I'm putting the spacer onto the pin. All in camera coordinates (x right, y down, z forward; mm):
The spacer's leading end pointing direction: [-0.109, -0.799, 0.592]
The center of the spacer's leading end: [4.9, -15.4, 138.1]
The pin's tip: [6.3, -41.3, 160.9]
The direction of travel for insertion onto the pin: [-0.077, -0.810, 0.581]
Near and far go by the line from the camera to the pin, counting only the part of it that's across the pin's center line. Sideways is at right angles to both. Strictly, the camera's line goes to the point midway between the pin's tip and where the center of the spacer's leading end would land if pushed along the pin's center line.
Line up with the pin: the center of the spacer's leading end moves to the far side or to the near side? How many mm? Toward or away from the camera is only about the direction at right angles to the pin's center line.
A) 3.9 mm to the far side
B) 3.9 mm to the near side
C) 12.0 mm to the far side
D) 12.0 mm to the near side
A
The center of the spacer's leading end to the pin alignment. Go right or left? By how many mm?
Right, 3.5 mm
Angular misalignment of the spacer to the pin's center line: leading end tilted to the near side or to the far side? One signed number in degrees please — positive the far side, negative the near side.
1
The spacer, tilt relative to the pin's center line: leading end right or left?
Left
